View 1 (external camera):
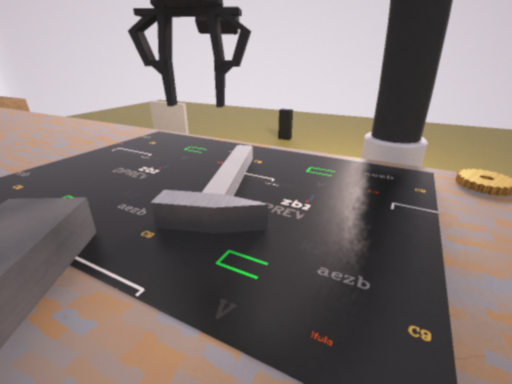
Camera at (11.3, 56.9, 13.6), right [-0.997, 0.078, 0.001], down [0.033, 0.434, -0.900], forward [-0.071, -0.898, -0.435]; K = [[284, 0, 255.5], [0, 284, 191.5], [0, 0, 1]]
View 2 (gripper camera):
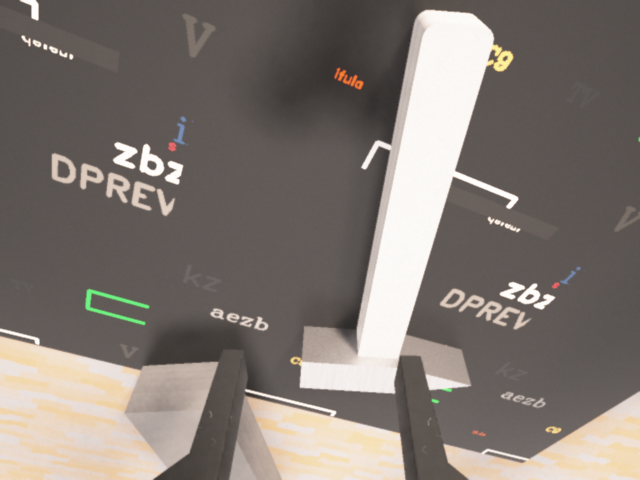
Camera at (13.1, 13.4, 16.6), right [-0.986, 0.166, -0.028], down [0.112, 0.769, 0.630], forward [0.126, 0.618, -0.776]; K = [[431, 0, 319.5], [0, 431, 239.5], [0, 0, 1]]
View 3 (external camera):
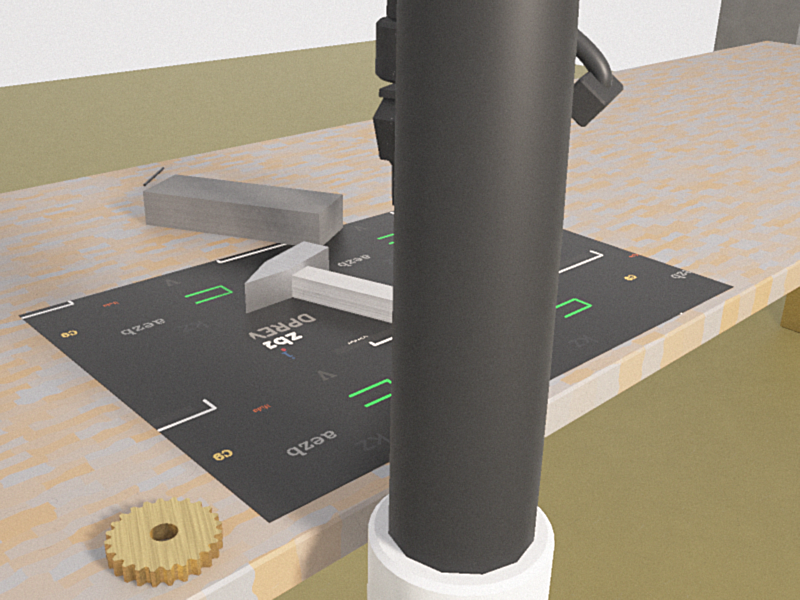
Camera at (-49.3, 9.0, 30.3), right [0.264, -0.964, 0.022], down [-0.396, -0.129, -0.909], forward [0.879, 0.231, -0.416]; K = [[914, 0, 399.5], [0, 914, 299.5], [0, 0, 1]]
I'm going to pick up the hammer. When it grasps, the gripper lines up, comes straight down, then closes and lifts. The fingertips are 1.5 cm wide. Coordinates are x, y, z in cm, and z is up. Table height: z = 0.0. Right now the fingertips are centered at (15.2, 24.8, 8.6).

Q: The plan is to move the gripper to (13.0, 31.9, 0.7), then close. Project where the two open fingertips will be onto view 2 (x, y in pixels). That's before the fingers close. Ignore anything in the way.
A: (343, 315) and (429, 318)

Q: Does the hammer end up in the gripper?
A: Yes
